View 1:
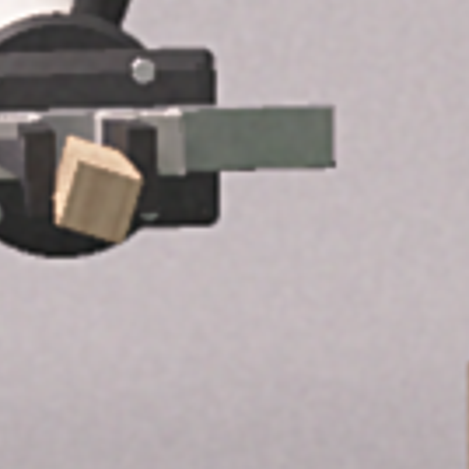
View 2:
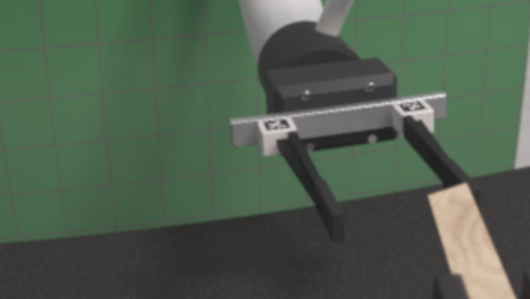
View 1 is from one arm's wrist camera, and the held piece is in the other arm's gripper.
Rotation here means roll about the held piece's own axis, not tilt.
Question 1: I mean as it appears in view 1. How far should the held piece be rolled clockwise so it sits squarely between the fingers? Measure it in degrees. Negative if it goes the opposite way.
-19
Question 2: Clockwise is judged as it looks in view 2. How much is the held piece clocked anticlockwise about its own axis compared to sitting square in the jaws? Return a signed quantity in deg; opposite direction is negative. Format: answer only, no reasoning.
19
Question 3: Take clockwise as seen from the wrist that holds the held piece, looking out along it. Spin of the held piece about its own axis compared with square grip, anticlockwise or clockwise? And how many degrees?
anticlockwise, 19°
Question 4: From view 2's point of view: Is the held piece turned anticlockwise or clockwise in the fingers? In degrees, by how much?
anticlockwise, 19°
